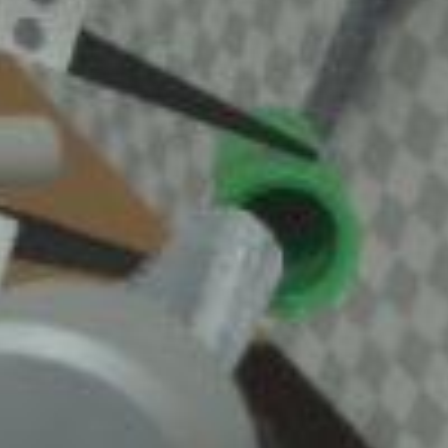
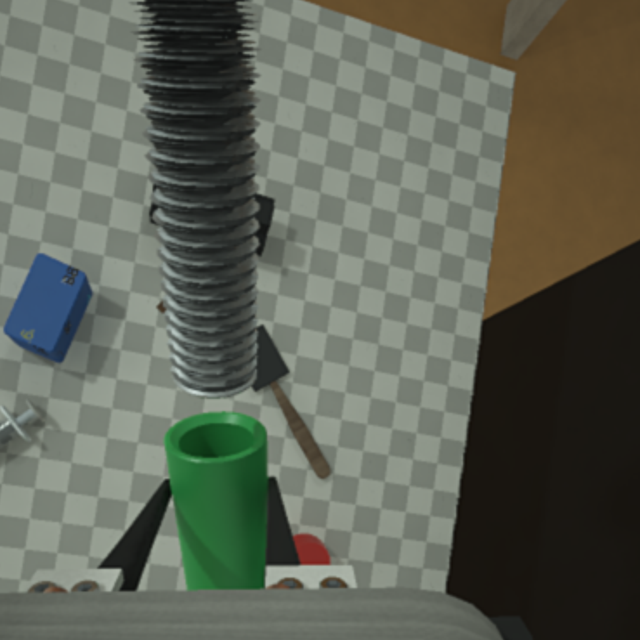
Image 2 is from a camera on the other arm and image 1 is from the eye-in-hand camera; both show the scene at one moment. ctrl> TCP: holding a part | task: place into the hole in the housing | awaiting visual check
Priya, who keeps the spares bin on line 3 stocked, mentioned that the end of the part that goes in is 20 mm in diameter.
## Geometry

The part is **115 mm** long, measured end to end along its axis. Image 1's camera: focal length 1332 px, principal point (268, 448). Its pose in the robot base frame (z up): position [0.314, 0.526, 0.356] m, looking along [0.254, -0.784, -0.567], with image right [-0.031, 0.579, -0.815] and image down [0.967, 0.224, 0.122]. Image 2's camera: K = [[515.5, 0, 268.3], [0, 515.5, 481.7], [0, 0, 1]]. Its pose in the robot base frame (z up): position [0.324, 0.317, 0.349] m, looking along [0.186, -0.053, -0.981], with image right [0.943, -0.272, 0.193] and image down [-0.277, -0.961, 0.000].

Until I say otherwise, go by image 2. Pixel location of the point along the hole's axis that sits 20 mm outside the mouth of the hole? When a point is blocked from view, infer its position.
(209, 363)
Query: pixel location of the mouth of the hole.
(215, 434)
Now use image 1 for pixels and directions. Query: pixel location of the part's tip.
(226, 262)
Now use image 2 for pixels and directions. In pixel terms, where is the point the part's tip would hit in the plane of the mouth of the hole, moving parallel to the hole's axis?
(221, 454)
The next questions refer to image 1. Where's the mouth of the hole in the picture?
(284, 244)
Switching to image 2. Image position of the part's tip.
(214, 376)
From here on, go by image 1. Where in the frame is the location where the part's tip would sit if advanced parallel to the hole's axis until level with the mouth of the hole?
(226, 237)
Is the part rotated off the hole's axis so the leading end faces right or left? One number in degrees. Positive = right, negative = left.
9
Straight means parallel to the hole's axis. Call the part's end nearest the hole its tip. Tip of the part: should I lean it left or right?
Left.
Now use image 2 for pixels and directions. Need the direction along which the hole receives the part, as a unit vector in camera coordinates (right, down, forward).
[0.02, 0.83, 0.56]
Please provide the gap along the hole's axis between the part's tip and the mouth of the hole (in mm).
21 mm
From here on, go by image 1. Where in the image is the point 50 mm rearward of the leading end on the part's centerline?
(166, 341)
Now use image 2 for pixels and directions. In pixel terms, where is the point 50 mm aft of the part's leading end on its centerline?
(200, 113)
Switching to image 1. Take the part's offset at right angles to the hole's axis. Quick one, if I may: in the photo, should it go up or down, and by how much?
Down, 1 mm
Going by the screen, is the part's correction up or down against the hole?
The correction is down on the screen.
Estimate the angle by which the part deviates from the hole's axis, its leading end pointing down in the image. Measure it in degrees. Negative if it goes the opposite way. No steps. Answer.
1
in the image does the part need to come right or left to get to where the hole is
right
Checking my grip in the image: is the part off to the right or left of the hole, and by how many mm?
Left, 11 mm
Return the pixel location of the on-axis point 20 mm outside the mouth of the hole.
(289, 269)
